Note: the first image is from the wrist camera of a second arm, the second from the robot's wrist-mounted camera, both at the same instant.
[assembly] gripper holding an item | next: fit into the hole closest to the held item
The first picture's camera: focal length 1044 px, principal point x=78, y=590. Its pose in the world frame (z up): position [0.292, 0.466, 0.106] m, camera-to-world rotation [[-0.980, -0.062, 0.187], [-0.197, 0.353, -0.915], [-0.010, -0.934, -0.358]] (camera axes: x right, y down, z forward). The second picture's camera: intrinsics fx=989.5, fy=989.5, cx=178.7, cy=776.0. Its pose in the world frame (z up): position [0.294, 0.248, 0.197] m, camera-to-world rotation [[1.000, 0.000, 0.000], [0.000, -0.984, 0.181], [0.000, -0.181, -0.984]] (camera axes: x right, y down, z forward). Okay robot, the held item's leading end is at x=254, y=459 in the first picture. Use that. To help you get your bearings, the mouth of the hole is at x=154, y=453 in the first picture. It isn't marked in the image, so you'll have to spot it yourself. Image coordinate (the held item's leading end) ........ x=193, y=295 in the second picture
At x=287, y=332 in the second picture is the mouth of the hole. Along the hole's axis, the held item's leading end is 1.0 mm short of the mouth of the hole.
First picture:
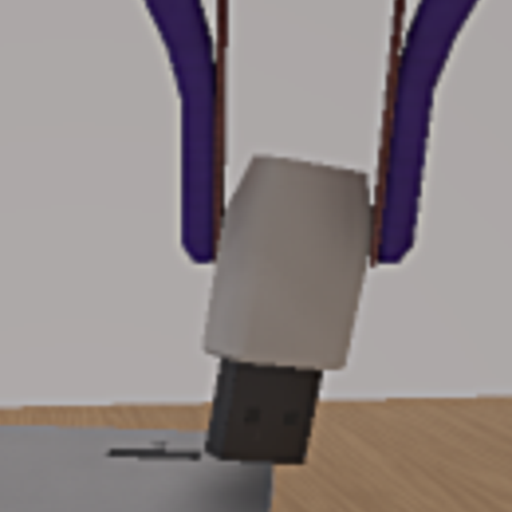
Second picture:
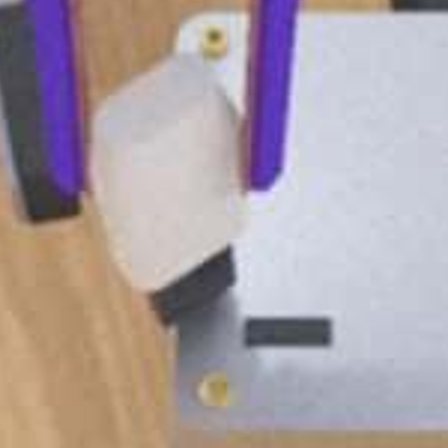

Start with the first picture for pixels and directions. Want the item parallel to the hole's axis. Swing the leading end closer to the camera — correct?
No

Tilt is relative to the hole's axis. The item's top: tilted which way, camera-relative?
Away from the camera.

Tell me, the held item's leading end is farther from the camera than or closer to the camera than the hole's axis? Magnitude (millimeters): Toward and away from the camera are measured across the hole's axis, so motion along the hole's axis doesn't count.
Closer, 6 mm

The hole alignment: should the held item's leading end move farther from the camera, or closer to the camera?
Farther

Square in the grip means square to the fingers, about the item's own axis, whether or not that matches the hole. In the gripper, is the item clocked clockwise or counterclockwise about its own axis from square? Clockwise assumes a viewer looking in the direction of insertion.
Counterclockwise

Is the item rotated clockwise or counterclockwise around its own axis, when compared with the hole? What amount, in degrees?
Counterclockwise, 31°
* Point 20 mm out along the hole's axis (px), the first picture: x=156, y=295
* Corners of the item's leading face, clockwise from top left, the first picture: x=202, y=452, x=286, y=457, x=305, y=466, x=219, y=461
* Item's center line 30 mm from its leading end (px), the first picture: x=303, y=202
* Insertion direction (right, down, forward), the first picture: [0.01, 0.93, 0.36]
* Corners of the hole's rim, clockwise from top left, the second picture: x=243, y=316, x=332, y=316, x=333, y=348, x=243, y=348
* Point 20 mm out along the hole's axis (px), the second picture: x=306, y=227
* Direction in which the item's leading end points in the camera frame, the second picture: [0.13, 0.12, 0.98]
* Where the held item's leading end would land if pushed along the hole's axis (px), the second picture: x=193, y=300
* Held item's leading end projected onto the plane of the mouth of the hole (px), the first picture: x=253, y=467
